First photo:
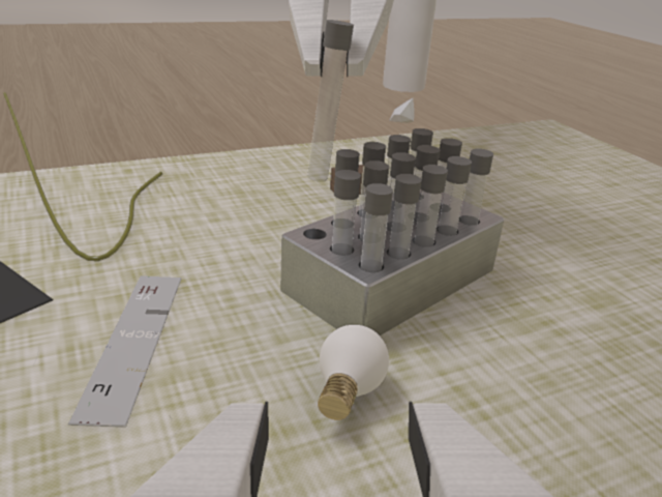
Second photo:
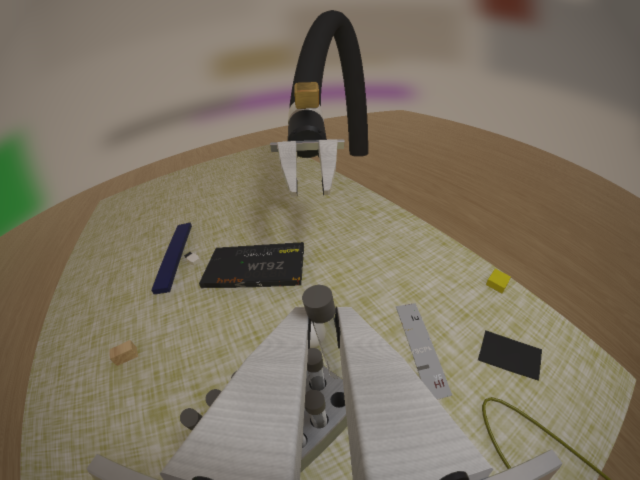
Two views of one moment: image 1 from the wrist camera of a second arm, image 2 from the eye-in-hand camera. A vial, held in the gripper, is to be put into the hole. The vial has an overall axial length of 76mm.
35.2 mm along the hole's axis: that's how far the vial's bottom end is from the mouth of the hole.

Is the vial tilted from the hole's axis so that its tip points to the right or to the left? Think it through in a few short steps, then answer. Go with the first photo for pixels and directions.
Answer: Tip at (317, 178)
50 mm back along its center line: (331, 79)
If it were straight, that would be at (322, 79)
The difference has a component of 9.3 px to the right
At about 2.13 px/mm, that's 9.3 / 2.13 = 4.4 mm
Its top leans asin(4.4 / 50) = 5° that way, so its tip points to the left
So: Left
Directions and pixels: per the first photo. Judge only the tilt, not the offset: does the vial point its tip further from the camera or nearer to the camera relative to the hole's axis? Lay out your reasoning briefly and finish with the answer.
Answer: Tip at (317, 178)
50 mm back along its center line: (331, 79)
If it were straight, that would be at (322, 79)
The difference has a component of 1.0 px further from the camera
At about 0.53 px/mm, that's 1.0 / 0.53 = 1.9 mm
Its top leans asin(1.9 / 50) = 2° that way, so its tip points nearer to the camera
So: Nearer
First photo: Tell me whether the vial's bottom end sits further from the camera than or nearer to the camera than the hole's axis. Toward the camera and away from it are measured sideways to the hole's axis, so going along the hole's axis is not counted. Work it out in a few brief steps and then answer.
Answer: The first photo: tip at (317, 178), hole at (314, 234)
The second photo: tip at (337, 371), hole at (339, 399)
Let g be the gap along the axis, d the offset away from the first photo's camera, and s the offset to the right in the first photo
s ≈ -0.4 mm
In the first photo it looks 28.4 mm out along the axis: 0.88 g + 0.47 d = 28.4
In the second photo it looks 18.0 mm out along the axis: 0.36 g - 0.93 d - 0.04 s = 18.0
Solving: g = 35.3 mm, d = -5.7 mm
So: Nearer
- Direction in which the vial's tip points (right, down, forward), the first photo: [-0.15, 0.88, 0.45]
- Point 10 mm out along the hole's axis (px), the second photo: (339, 394)
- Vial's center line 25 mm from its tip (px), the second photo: (332, 353)
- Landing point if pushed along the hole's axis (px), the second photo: (339, 392)
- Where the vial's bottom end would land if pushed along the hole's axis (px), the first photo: (313, 239)
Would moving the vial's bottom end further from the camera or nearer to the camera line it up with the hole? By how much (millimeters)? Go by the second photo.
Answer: 5.8 mm nearer
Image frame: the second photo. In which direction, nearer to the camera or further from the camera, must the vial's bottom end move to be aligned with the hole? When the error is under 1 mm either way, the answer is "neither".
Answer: Nearer
